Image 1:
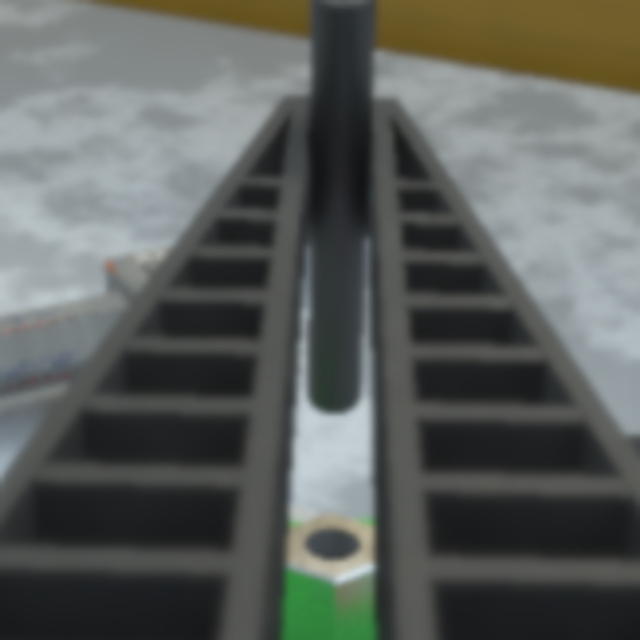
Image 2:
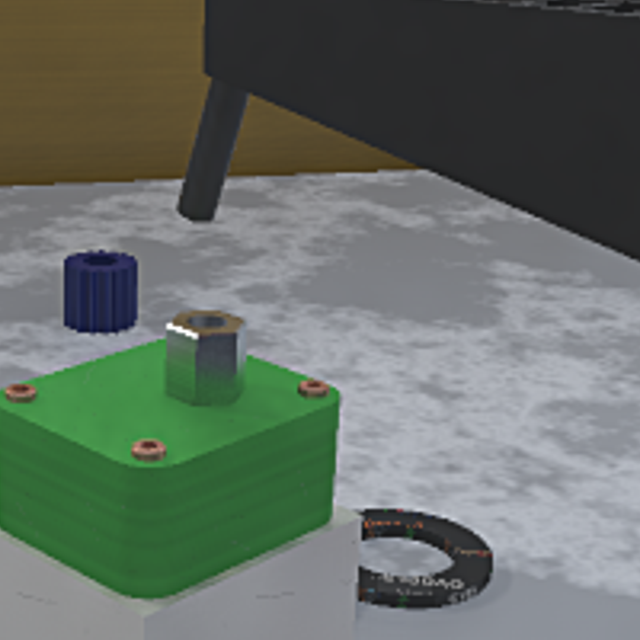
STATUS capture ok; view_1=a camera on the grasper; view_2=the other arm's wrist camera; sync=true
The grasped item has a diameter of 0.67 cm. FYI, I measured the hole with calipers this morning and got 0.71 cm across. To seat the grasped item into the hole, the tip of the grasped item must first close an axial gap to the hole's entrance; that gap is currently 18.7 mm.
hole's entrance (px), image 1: (332,544)
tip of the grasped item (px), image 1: (334,394)
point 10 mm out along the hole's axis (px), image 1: (334,473)
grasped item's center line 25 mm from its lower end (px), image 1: (337,241)
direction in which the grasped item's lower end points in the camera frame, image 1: [-0.02, 0.78, 0.63]
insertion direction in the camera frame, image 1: [-0.02, 0.94, 0.35]
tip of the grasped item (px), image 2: (195,212)
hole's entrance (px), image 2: (207,321)
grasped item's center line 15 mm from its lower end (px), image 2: (217,134)
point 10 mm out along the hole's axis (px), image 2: (209,266)
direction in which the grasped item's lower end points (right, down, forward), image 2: [-0.22, 0.77, 0.60]
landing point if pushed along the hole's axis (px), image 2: (192,316)
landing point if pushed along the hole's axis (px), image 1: (331,526)
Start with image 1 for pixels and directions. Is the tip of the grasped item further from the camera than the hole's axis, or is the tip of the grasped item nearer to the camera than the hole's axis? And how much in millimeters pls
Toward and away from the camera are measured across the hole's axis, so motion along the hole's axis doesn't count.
3.7 mm further
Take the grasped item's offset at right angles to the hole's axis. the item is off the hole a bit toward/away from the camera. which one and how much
away, 3.7 mm
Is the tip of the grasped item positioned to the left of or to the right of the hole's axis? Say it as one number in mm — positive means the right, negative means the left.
-0.2
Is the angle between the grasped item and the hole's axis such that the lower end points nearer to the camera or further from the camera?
further
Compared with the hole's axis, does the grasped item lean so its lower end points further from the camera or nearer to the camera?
further
